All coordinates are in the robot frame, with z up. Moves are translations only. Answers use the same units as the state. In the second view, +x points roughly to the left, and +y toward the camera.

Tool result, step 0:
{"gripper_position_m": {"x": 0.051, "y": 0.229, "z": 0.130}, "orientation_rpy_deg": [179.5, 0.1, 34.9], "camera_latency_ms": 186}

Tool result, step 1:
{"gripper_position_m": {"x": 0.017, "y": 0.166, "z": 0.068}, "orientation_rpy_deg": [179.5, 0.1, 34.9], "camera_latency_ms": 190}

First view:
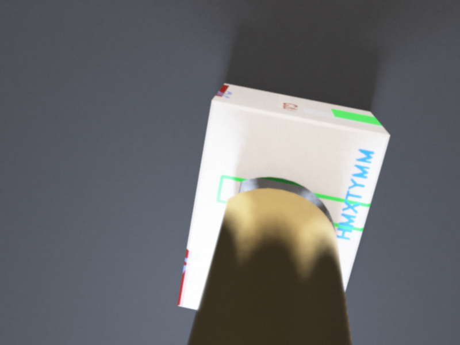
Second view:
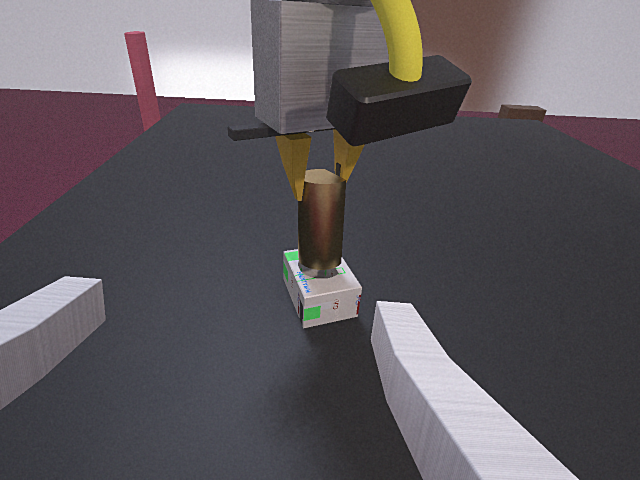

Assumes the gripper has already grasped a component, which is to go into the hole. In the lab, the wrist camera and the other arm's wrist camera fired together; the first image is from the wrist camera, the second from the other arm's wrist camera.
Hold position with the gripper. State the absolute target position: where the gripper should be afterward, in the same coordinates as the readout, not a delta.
{"x": 0.017, "y": 0.166, "z": 0.068}
